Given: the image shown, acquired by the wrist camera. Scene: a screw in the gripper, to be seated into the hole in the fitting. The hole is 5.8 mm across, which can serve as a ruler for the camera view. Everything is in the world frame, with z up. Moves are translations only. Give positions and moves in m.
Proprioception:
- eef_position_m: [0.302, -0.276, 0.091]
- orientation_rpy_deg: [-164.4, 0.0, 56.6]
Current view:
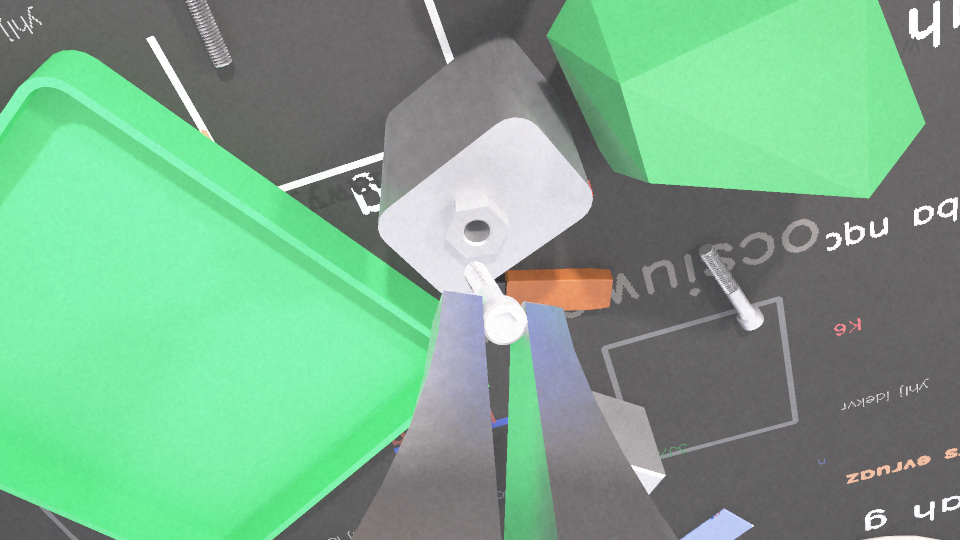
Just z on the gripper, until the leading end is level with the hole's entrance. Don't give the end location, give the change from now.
[0.000, 0.000, -0.010]
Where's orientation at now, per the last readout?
[-164.4, 0.0, 56.6]
